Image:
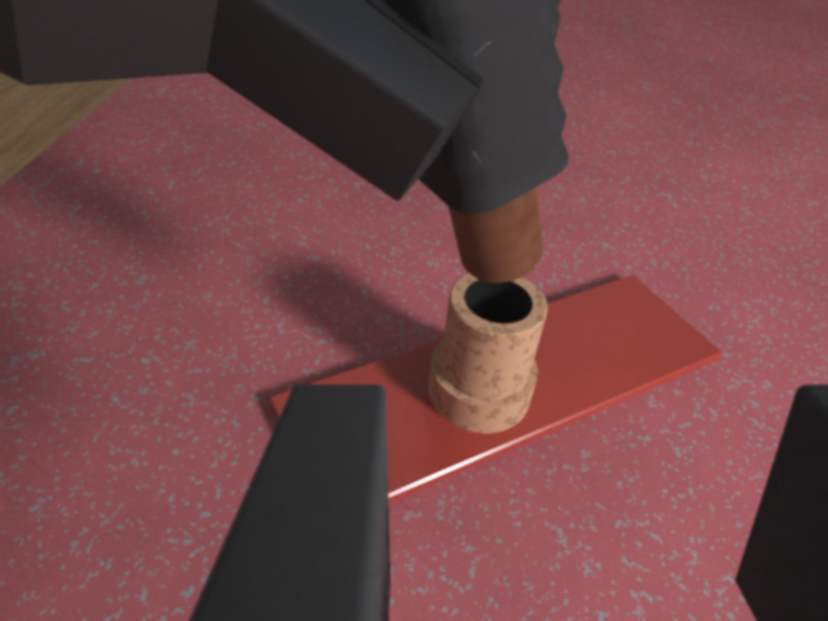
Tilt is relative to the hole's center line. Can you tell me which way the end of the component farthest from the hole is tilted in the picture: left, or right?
Left

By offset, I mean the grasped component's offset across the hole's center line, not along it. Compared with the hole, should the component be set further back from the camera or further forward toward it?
Further back

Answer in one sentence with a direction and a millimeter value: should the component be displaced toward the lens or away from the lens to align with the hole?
It should be displaced 16.4 mm away from the lens.

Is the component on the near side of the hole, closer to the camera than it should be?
Yes

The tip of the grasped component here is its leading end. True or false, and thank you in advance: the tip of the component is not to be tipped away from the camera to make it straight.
True

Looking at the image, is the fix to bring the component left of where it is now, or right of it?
The fix is to bring it right.
